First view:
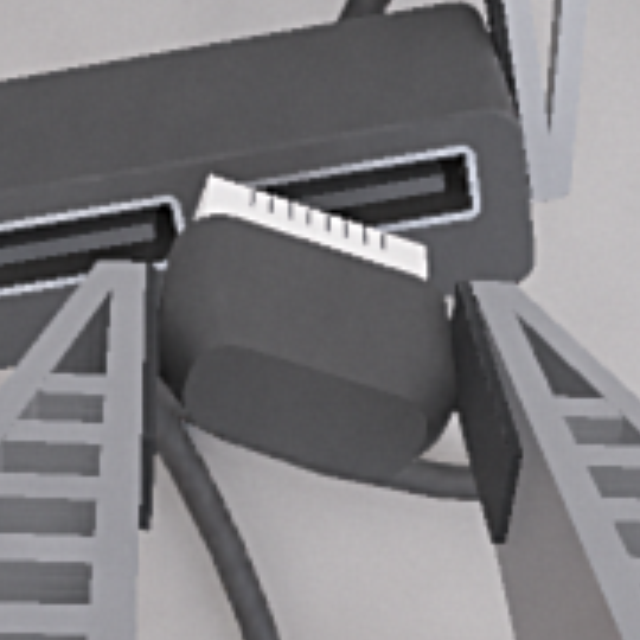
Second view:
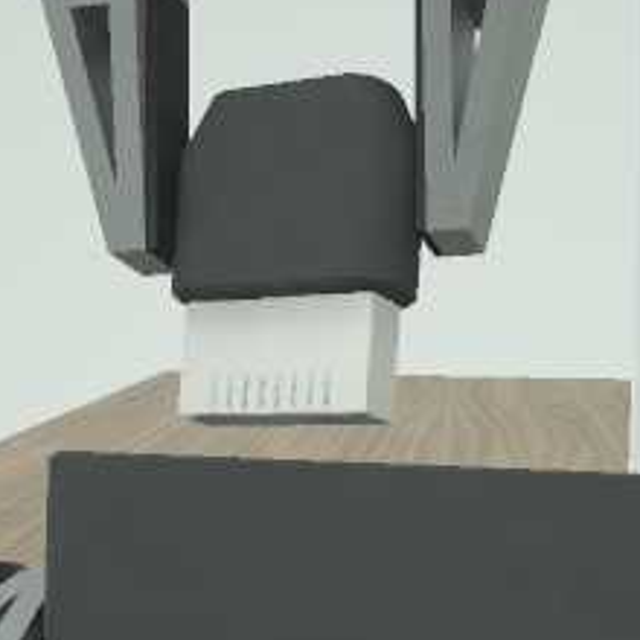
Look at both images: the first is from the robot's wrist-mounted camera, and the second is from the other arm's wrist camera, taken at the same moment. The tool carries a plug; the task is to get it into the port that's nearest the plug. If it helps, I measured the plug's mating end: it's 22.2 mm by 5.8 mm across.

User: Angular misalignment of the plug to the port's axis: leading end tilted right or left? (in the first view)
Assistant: right

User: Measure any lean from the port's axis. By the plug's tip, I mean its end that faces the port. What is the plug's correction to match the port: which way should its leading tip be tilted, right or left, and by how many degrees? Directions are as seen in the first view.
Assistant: Left, 2 degrees

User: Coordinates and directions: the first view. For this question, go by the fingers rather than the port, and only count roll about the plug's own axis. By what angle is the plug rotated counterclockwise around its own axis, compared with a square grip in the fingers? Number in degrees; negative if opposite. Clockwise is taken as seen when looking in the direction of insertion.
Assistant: -14

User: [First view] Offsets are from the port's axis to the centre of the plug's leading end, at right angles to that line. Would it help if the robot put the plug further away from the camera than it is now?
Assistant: No

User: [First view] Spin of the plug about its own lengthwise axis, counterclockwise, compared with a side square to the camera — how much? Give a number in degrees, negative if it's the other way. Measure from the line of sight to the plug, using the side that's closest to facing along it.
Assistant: -19

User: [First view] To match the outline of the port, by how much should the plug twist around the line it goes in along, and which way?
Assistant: Anticlockwise, 29°.

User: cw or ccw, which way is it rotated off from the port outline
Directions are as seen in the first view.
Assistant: cw
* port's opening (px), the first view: [356, 200]
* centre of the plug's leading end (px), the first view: [308, 235]
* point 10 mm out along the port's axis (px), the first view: [362, 245]
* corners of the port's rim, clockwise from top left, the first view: [237, 190], [466, 151], [473, 210], [249, 247]
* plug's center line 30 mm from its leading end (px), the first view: [305, 397]
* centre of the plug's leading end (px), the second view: [283, 420]
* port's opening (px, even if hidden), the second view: [230, 466]
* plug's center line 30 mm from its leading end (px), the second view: [304, 124]
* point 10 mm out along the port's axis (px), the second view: [233, 367]
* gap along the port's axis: 5.0 mm
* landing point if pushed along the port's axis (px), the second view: [281, 469]
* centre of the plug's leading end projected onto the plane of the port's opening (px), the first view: [306, 213]

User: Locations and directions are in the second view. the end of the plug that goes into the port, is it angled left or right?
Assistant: left

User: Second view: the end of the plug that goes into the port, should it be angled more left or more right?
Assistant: right
